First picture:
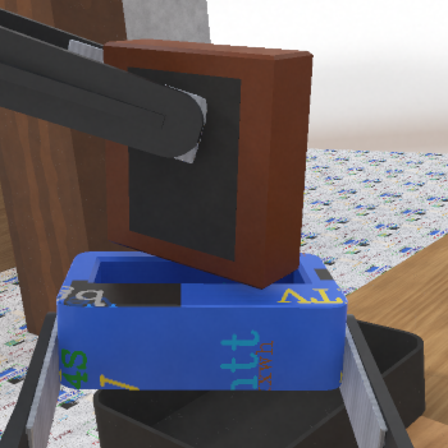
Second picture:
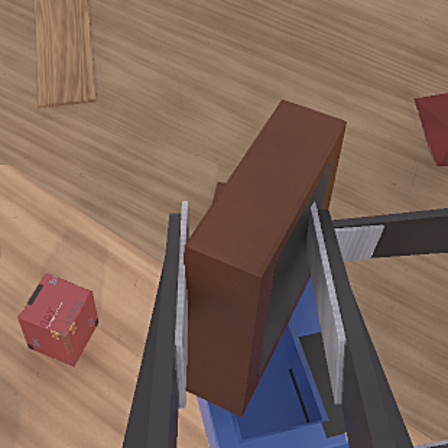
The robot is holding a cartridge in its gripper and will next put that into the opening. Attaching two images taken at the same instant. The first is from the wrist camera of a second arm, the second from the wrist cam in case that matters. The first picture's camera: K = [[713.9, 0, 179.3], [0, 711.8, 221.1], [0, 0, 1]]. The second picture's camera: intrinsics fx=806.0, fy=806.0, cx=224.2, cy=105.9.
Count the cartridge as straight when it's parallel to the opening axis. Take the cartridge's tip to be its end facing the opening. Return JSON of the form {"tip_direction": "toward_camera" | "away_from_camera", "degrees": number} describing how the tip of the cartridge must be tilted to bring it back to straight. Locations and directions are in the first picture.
{"tip_direction": "toward_camera", "degrees": 4}

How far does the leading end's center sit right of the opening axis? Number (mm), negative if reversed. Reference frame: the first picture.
-0.1

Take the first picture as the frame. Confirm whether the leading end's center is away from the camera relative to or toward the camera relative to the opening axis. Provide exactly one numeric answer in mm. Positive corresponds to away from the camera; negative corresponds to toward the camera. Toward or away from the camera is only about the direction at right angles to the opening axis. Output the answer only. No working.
-0.2

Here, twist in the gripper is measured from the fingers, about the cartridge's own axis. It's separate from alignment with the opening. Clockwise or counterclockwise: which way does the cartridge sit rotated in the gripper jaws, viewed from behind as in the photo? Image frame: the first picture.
Clockwise

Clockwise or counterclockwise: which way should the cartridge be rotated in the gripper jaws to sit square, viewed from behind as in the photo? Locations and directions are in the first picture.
Counterclockwise

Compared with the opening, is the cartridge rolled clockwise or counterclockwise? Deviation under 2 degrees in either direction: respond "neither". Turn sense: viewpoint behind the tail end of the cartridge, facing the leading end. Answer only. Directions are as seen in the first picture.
Clockwise

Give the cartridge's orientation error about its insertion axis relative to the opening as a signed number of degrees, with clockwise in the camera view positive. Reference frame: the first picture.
40°

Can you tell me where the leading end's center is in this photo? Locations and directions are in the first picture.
(198, 256)

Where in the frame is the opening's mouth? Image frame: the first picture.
(198, 269)

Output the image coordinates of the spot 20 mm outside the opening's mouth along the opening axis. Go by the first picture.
(200, 188)

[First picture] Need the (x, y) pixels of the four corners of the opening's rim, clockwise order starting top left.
(100, 257), (294, 258), (307, 282), (92, 281)

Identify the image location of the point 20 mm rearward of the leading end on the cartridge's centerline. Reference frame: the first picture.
(200, 175)

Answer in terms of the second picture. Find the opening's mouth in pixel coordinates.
(251, 330)

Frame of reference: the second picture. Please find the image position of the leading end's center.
(253, 322)

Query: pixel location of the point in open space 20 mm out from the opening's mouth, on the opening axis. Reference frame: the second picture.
(253, 279)

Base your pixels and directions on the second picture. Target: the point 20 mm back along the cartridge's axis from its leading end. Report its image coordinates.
(260, 269)

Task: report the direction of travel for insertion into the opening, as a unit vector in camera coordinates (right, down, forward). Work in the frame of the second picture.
[0.01, 0.75, 0.66]

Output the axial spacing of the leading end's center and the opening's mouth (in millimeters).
3.4

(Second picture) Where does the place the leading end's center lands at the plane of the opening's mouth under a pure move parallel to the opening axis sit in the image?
(252, 330)

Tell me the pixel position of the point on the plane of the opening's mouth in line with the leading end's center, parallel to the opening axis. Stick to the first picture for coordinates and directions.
(198, 269)
